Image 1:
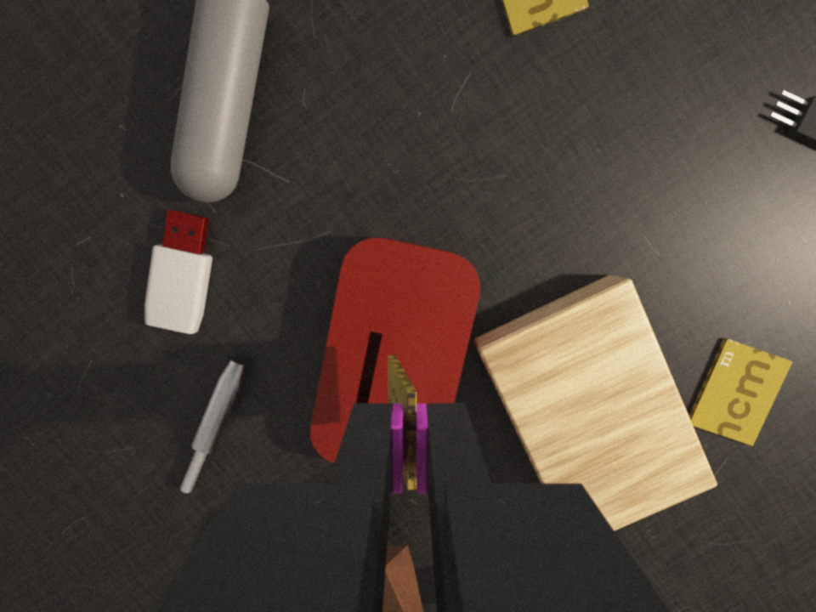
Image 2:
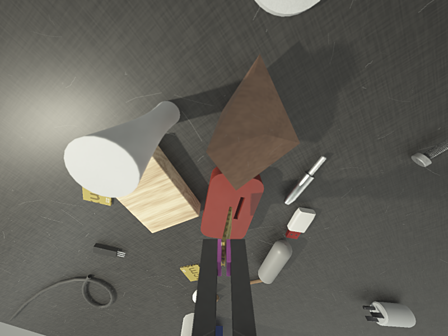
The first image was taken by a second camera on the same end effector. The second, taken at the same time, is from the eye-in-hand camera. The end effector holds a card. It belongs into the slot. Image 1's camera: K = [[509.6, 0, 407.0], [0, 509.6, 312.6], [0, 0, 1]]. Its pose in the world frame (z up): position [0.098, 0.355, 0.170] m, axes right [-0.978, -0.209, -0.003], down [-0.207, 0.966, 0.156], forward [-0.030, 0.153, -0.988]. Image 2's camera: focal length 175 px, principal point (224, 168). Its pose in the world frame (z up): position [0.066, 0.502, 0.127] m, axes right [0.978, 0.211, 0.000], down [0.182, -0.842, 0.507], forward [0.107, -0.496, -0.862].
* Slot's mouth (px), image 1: (368, 371)
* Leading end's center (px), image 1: (391, 394)
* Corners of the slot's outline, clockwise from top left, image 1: (370, 331), (382, 333), (366, 411), (354, 409)
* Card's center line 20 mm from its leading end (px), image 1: (403, 421)
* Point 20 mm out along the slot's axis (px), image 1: (362, 391)
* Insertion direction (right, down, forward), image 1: [0.00, -0.16, 0.99]
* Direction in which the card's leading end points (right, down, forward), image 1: [-0.18, -0.18, 0.97]
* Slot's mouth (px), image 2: (239, 208)
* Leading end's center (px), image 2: (230, 218)
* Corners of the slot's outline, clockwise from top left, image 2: (240, 196), (245, 197), (237, 219), (233, 218)
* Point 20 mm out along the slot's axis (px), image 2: (241, 227)
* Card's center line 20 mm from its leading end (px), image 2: (226, 239)
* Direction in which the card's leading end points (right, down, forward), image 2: [0.18, -0.47, 0.86]
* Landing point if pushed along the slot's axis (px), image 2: (229, 206)
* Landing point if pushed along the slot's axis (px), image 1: (393, 381)
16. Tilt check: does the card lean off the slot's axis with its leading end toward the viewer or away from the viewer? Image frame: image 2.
Away
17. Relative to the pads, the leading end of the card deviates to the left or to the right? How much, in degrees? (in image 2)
10° right
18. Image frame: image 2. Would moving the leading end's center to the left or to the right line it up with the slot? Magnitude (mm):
8 mm right
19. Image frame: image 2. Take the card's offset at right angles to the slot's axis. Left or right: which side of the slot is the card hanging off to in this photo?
left
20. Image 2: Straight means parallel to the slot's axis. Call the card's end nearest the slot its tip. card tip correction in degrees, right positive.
-10
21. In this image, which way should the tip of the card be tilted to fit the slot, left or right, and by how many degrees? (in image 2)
Left, 10 degrees
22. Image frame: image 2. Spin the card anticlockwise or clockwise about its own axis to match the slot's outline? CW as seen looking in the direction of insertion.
Clockwise
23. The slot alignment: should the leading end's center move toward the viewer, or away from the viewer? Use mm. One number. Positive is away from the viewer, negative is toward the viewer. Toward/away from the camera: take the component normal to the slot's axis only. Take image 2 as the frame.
+4
